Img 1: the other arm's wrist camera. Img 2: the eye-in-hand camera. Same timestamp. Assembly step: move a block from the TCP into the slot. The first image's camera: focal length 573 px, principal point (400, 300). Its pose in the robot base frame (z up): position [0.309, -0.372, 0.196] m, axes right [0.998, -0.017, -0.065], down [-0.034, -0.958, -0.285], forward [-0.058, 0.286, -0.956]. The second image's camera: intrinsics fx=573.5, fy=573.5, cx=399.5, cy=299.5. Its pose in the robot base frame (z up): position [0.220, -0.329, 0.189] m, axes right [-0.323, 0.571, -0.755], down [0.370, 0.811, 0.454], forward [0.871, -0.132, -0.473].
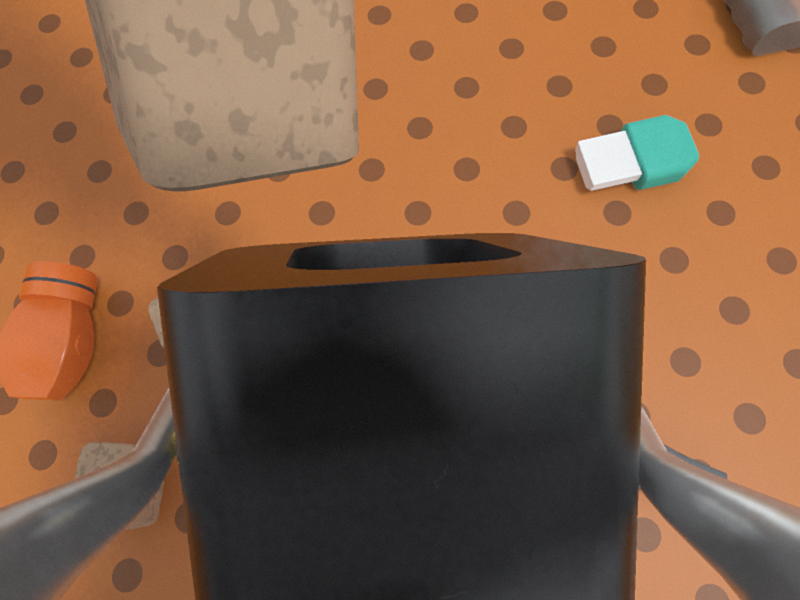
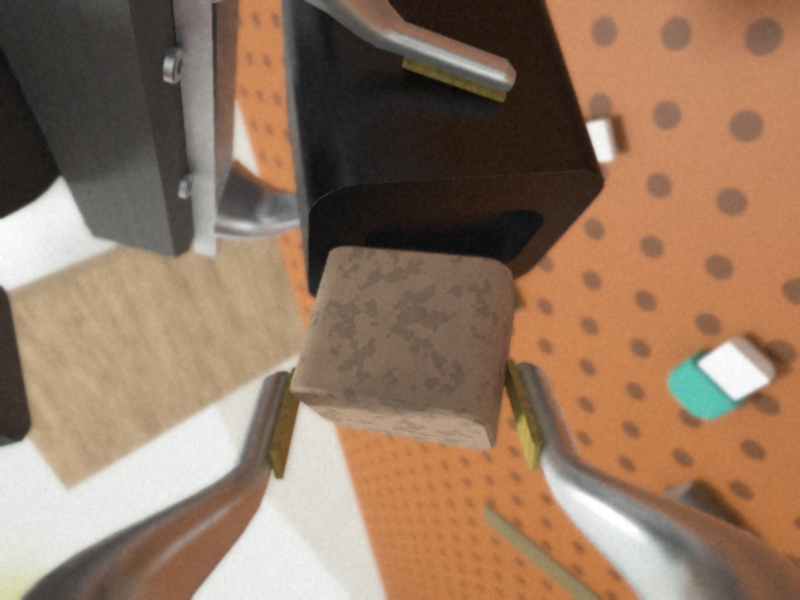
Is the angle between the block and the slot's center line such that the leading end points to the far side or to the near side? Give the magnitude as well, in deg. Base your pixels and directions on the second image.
7° to the far side
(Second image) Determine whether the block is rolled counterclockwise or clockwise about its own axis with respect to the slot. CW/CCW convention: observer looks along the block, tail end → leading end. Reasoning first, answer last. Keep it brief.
Across its leading end, its midline runs from (346, 275) to (510, 291)
Matched to the slot, that would run from (343, 261) to (505, 303)
So it's rolled about 21° counterclockwise
=> Counterclockwise
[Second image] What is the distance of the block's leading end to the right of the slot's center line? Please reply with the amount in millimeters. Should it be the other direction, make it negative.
-4.6
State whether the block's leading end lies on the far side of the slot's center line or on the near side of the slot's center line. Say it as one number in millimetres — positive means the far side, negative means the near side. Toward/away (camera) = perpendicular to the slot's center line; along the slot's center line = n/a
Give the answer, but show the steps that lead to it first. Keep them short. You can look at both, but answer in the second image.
The second image: leading end at (425, 282), slot at (447, 248)
The first image: leading end at (231, 140), slot at (395, 250)
Let g be the gap along the axis, d the offset away from the second image's camera, and s the offset to the right in the second image
s ≈ -4.6 mm
In the second image it looks 4.1 mm out along the axis: 0.92 g + 0.4 d + 0.01 s = 4.1
In the first image it looks -15.9 mm across the axis (right is positive): 0.92 d - 0.4 s = -15.9
Solving: g = 12.9 mm, d = -19.3 mm
=> -19.3
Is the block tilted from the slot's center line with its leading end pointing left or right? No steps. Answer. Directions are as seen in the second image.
Right
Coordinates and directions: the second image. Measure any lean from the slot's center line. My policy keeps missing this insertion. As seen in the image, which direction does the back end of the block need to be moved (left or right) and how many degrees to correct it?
Right, 21 degrees
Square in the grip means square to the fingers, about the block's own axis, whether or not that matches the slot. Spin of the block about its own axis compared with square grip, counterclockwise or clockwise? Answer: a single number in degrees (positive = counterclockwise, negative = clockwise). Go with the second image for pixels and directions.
11
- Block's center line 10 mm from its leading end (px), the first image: (214, 31)
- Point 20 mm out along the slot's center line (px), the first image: (387, 82)
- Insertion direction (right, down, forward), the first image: [0.04, 0.98, 0.18]
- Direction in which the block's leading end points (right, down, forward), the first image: [0.00, 0.85, 0.53]
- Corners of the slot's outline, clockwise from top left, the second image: (367, 220), (557, 206), (507, 269), (355, 284)
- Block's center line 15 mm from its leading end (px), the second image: (403, 382)
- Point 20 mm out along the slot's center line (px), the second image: (470, 354)
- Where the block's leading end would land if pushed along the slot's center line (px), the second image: (410, 204)
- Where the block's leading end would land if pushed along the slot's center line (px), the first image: (243, 268)
